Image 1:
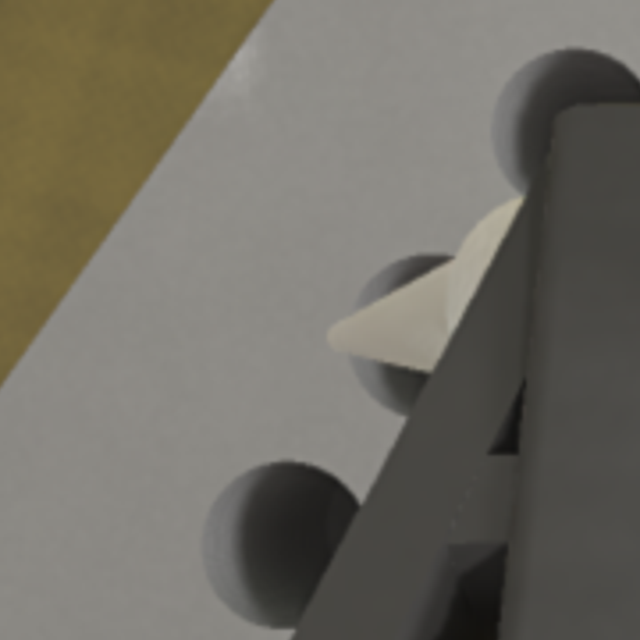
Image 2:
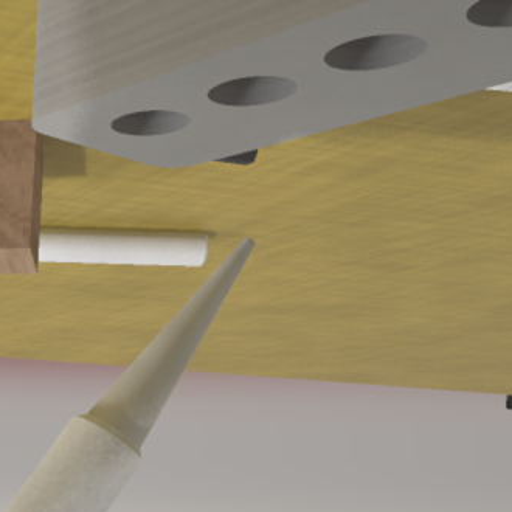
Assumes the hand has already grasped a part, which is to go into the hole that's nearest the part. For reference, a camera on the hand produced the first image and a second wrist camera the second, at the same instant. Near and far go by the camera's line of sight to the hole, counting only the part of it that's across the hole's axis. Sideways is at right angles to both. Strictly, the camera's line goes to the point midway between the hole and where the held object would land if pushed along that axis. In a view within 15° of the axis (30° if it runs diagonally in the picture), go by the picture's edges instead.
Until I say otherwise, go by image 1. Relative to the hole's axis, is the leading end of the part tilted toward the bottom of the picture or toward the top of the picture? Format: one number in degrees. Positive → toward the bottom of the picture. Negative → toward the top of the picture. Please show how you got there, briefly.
Leading end at [341, 337]
10 mm back along its center line: [404, 328]
If it were straight, that would be at [291, 331]
The difference has a component of 4.1 px toward the top of the picture
At about 19.44 px/mm, that's 4.1 / 19.44 = 0.2 mm
Its rear end leans asin(0.2 / 10) = 1° that way, so its leading end points toward the bottom of the picture
So: 1
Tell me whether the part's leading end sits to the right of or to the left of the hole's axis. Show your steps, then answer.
Leading end at [341, 337], hole at [431, 336]
Gap along the axis ≈ 18.4 mm
Pushed straight in, it lands at [418, 346]
Its miss has a component of 12.3 px to the left
Scale that way ≈ 16.16 px/mm
Offset = 12.3 / 16.16 = 0.8 mm
So: left
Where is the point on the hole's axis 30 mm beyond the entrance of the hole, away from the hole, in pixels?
[297, 319]
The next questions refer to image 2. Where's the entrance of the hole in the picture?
[251, 91]
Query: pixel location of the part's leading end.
[250, 241]
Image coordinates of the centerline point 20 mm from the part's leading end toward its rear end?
[154, 374]
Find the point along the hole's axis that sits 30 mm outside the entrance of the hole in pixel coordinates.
[236, 335]
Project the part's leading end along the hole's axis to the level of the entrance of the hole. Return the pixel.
[259, 90]
